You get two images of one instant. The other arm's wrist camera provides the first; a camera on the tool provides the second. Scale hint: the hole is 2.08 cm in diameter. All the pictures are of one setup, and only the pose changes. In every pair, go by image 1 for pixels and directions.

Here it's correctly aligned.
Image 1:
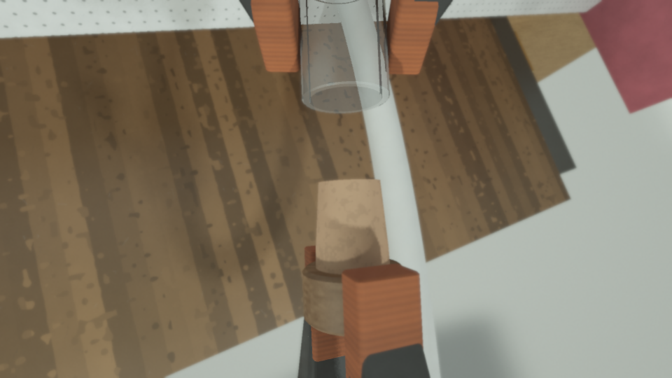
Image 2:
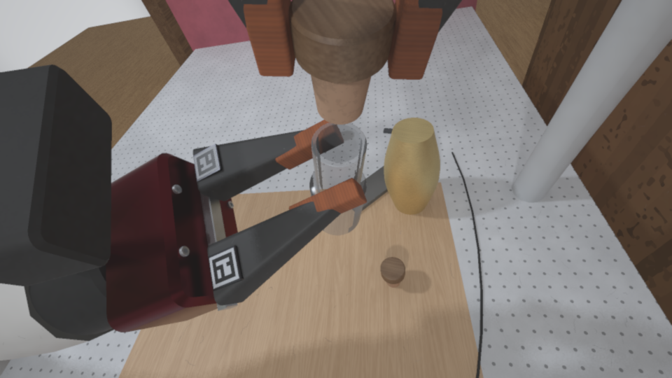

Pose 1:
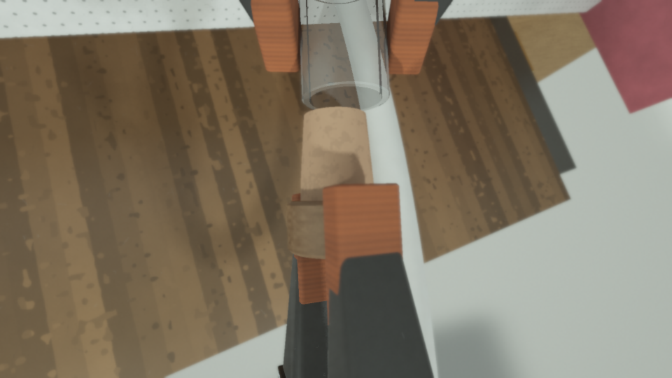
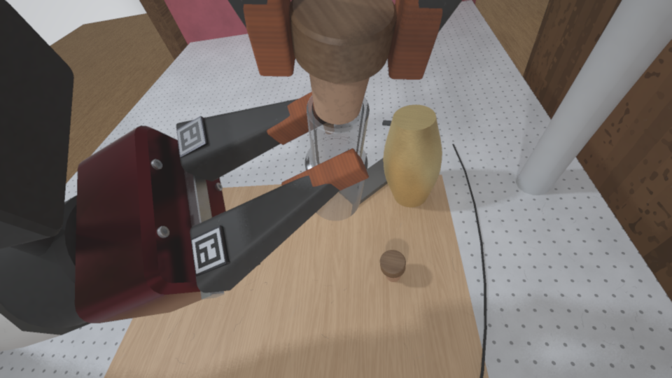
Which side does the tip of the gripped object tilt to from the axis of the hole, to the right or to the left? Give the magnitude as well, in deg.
0°
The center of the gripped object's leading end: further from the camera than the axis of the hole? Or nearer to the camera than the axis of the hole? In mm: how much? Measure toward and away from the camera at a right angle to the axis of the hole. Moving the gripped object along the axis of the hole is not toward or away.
1.4 mm nearer
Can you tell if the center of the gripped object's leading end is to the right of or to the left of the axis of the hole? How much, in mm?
3.3 mm left
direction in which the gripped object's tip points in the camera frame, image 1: [-0.03, -1.00, 0.02]

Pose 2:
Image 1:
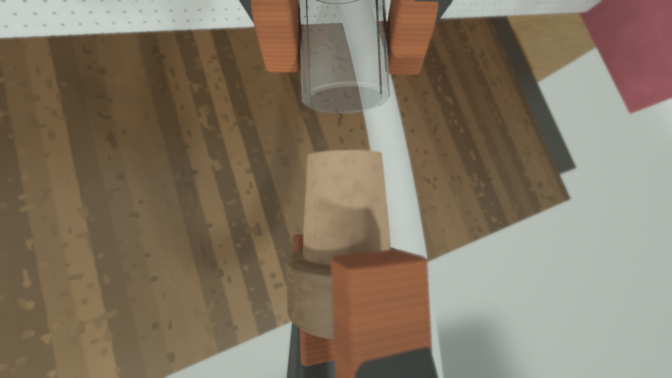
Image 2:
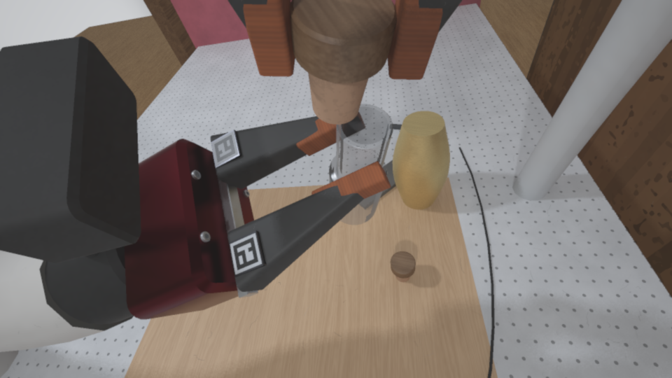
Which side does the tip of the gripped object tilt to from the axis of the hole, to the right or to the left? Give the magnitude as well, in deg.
1° right
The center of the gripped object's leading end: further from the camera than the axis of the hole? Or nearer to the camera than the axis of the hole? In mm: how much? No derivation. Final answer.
14.0 mm nearer
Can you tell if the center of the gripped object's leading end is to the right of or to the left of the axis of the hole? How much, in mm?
0.9 mm left
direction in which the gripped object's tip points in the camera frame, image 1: [-0.02, -1.00, -0.01]

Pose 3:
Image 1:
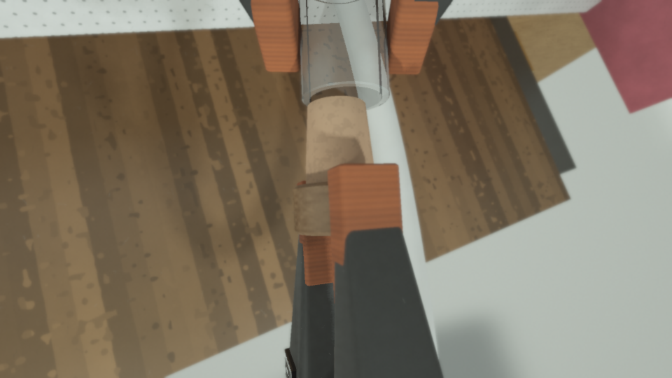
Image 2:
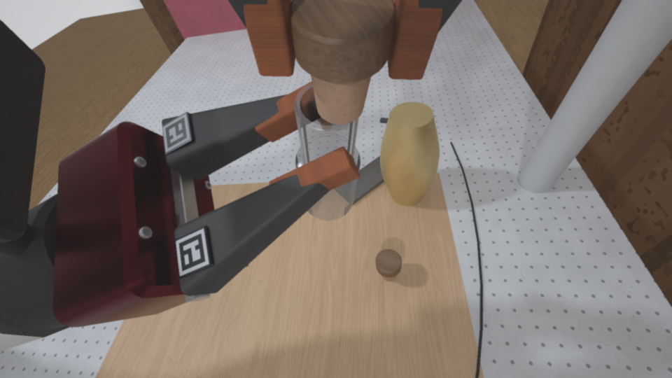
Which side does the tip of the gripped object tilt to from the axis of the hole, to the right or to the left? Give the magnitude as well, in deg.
1° left
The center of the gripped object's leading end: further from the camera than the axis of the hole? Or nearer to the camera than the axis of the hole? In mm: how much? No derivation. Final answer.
4.1 mm further
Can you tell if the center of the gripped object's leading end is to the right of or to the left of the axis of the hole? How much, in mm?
2.8 mm left
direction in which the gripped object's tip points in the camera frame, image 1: [-0.05, -1.00, 0.05]

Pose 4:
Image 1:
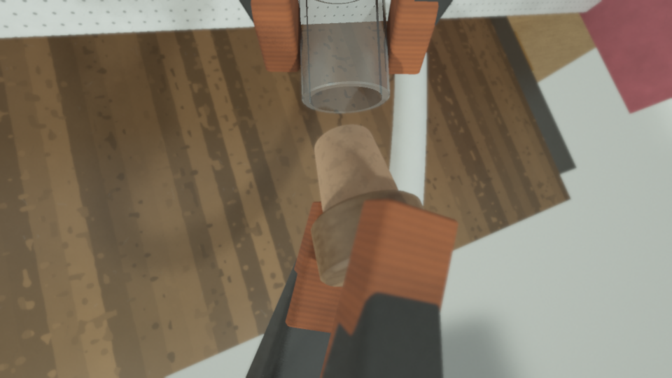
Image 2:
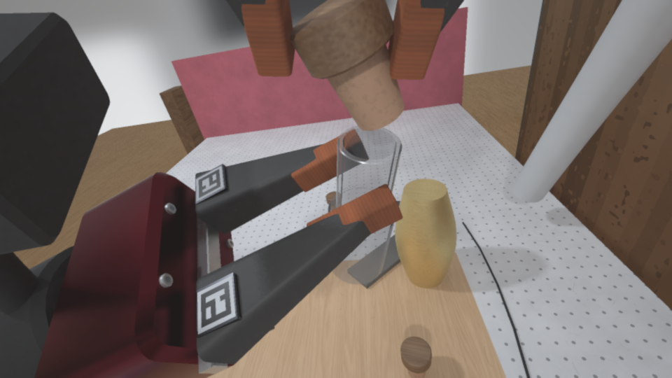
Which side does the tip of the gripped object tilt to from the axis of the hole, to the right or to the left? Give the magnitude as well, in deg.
12° left
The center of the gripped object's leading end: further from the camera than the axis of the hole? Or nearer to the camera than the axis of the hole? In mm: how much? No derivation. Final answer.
2.3 mm further
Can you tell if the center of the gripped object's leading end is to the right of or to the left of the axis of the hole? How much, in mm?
1.2 mm left
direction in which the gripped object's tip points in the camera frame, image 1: [-0.22, -0.85, 0.48]

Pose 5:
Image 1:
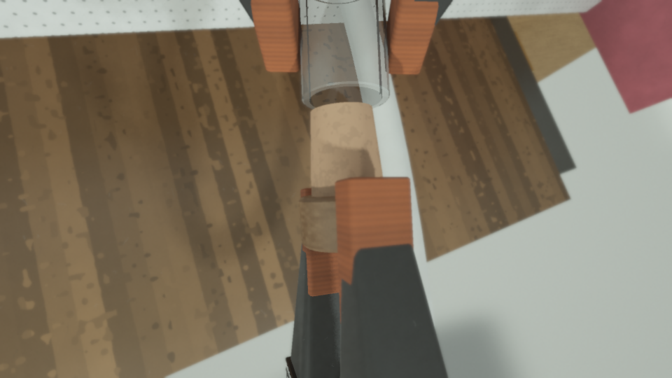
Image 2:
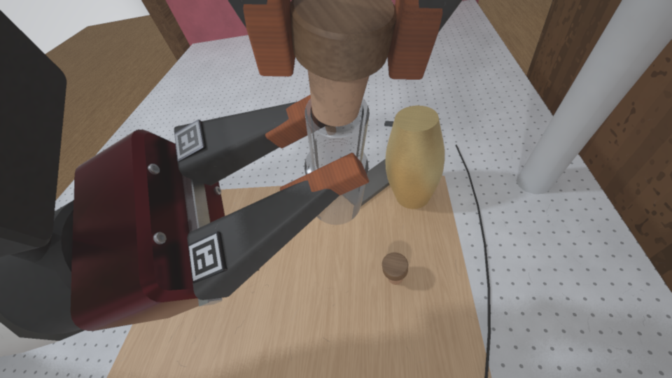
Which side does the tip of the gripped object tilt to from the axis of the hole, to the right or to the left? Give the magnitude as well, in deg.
2° left
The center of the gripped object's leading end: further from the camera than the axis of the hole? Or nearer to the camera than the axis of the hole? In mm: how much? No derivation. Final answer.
1.1 mm nearer
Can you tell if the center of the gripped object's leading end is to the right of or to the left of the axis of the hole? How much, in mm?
1.4 mm left
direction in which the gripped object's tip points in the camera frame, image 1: [-0.08, -1.00, -0.03]
